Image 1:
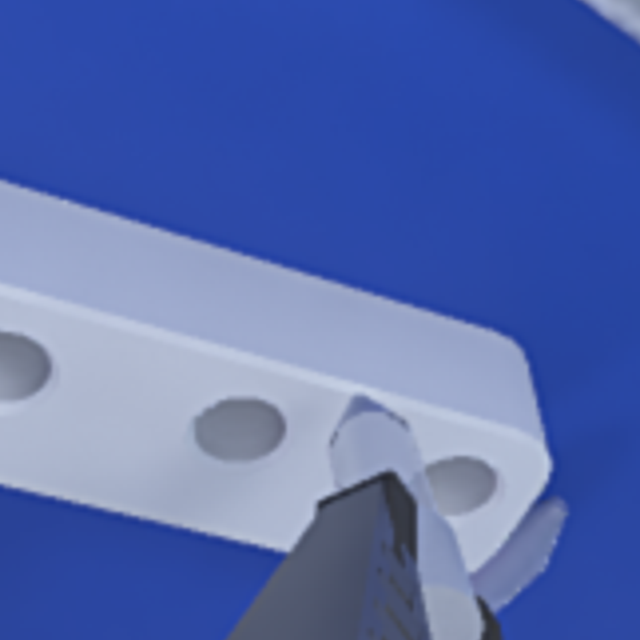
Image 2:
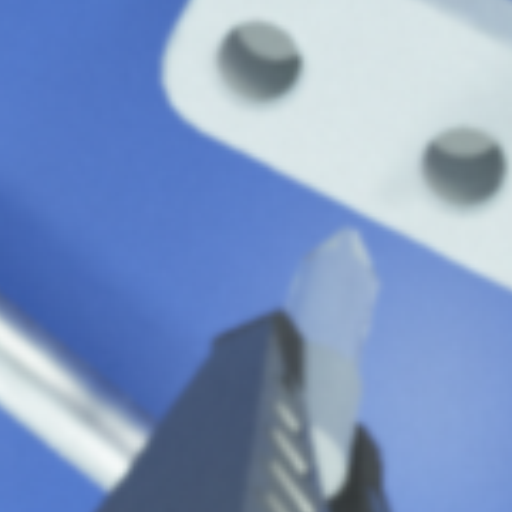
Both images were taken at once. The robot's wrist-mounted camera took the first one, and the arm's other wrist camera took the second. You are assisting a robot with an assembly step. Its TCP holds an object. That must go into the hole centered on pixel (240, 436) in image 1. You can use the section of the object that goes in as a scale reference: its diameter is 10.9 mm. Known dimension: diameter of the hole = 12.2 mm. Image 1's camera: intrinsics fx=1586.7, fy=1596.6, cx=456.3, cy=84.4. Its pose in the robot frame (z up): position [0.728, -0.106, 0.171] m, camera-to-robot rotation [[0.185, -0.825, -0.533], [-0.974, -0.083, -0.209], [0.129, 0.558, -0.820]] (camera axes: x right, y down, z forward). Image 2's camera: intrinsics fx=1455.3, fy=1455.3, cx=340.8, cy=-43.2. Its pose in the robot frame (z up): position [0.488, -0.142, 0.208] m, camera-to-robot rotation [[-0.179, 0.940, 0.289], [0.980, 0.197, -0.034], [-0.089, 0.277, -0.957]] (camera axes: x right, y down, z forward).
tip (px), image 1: [359, 402]
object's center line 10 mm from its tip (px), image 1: [372, 449]
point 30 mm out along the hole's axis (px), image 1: [244, 626]
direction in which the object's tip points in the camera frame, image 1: [-0.21, -0.40, 0.89]
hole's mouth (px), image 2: [463, 170]
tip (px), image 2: [348, 236]
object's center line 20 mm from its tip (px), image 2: [323, 331]
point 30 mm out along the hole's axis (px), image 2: [461, 274]
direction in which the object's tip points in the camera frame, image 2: [0.17, -0.44, 0.88]
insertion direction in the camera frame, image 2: [0.09, -0.28, 0.96]
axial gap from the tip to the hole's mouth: 4.4 mm
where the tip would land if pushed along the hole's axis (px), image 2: [351, 222]
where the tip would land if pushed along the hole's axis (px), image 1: [357, 378]
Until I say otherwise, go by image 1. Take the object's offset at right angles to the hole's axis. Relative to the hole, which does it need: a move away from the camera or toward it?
away
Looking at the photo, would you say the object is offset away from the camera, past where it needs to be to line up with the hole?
No
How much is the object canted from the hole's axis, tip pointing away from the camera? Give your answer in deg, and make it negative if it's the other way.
10
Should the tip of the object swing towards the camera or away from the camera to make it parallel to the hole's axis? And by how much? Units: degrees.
10° towards
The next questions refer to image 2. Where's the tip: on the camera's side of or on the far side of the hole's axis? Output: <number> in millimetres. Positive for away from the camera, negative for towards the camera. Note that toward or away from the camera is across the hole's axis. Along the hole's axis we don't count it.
10.0
